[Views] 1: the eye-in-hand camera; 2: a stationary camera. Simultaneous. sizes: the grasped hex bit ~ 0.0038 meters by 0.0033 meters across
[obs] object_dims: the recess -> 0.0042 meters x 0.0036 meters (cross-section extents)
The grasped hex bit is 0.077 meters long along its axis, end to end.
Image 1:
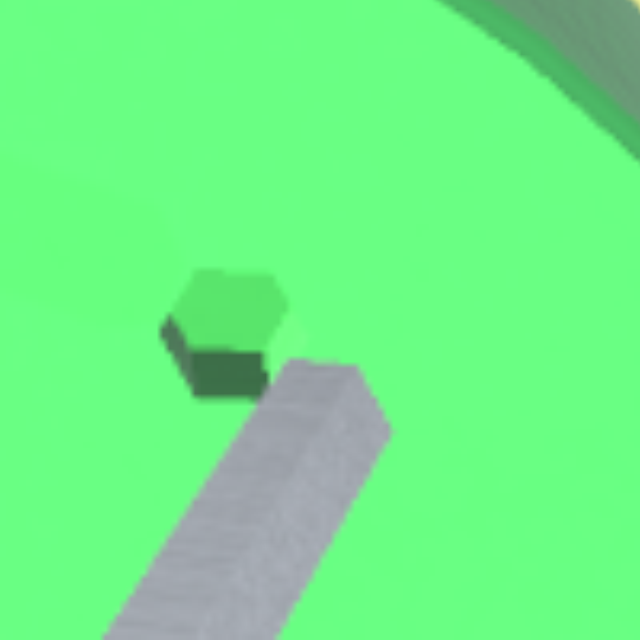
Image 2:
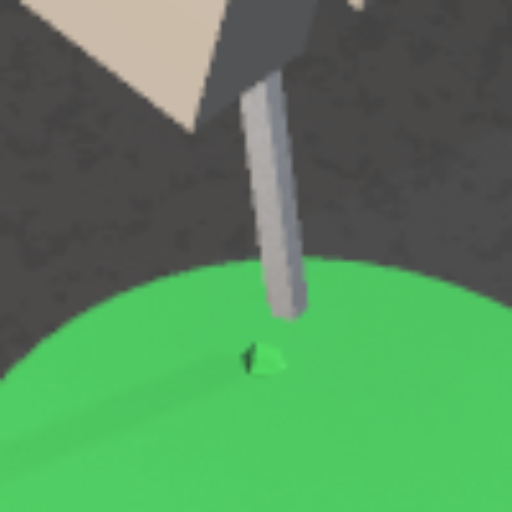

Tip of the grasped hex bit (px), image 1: [324, 421]
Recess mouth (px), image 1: [233, 335]
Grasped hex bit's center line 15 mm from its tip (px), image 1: [211, 604]
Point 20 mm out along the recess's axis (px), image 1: [264, 593]
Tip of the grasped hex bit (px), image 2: [287, 303]
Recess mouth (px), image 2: [263, 361]
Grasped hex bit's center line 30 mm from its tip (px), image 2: [267, 141]
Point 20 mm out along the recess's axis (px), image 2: [287, 226]
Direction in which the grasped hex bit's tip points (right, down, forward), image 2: [0.15, 0.53, 0.84]
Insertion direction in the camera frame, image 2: [-0.02, 0.65, 0.76]
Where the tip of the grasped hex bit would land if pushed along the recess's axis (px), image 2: [279, 348]
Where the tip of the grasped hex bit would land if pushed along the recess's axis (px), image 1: [310, 342]
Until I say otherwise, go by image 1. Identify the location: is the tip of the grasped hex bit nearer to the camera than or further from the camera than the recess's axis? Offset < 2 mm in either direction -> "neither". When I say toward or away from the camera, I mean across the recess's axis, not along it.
neither
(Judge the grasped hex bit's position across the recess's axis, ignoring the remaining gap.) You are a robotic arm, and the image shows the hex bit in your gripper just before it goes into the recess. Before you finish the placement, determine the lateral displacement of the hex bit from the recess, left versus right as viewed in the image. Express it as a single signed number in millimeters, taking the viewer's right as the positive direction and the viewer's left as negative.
+2.1 mm
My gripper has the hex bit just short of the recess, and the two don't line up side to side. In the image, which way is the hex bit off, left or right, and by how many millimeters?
Right, 2.1 mm
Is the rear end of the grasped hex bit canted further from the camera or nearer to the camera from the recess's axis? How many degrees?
Nearer, 3°
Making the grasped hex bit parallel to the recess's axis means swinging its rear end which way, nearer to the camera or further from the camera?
Further
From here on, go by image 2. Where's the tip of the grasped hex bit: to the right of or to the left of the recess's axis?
Right
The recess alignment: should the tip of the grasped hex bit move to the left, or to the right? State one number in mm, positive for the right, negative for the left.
-1.2
